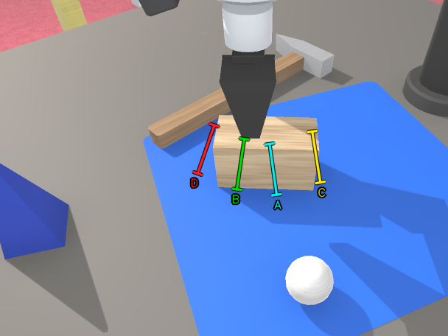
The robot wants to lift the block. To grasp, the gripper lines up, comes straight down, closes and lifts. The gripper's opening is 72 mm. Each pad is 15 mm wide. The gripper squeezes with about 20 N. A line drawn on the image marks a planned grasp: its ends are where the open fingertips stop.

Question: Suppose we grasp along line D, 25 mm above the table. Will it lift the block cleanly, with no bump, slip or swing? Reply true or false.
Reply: false
